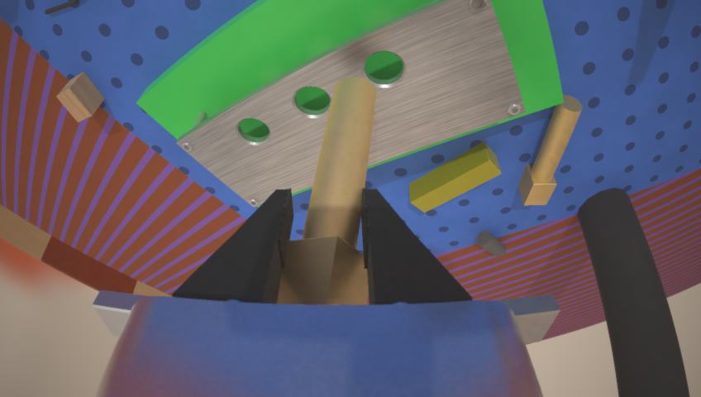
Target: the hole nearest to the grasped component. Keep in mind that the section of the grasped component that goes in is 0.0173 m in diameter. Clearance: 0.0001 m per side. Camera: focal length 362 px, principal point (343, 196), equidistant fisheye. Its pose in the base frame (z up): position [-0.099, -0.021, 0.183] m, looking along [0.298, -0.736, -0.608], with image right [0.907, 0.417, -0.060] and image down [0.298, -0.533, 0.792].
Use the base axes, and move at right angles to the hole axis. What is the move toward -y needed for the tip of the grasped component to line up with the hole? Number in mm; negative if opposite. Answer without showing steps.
-7
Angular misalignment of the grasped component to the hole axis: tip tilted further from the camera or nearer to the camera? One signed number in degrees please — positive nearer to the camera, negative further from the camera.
+8
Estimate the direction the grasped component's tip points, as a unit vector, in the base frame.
[0.01, 0.17, -0.99]
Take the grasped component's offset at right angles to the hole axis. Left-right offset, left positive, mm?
12 mm
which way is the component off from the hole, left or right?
left
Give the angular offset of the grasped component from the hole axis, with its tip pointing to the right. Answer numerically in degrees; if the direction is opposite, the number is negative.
+5
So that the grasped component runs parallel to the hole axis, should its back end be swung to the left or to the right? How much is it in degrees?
5 degrees right
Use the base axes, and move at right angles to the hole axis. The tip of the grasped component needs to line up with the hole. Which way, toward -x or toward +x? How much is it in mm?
10 mm +x
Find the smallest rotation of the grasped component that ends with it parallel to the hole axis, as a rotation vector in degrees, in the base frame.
[-10, 1, 0]
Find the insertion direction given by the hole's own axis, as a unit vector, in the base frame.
[0.00, 0.00, -1.00]
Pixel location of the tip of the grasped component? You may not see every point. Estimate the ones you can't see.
(355, 92)
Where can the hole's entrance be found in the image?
(384, 69)
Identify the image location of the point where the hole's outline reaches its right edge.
(403, 70)
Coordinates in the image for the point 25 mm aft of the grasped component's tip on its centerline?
(347, 139)
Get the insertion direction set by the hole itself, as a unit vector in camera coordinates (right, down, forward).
[0.06, -0.79, 0.61]
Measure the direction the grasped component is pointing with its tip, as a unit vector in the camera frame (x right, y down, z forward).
[0.14, -0.87, 0.48]
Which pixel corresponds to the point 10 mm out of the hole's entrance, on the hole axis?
(384, 82)
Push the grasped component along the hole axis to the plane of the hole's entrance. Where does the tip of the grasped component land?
(356, 71)
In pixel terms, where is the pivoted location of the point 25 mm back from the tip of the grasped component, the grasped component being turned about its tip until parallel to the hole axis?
(352, 132)
